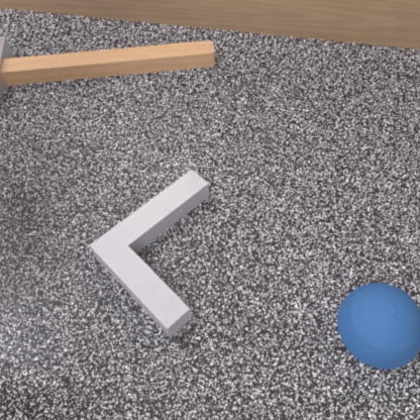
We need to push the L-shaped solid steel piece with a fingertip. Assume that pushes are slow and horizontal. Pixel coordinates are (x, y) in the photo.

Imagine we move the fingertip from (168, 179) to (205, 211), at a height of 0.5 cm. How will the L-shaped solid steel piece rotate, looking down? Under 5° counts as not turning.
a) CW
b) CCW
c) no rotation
a
